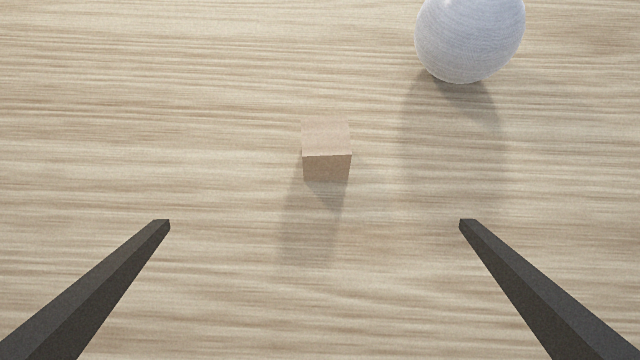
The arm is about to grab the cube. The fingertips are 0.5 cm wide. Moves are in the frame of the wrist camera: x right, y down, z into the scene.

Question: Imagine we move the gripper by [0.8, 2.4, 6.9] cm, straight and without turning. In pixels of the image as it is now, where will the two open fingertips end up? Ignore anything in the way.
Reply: [234, 249] and [425, 249]

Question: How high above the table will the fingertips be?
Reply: -0.5 cm

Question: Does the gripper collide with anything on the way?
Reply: Yes
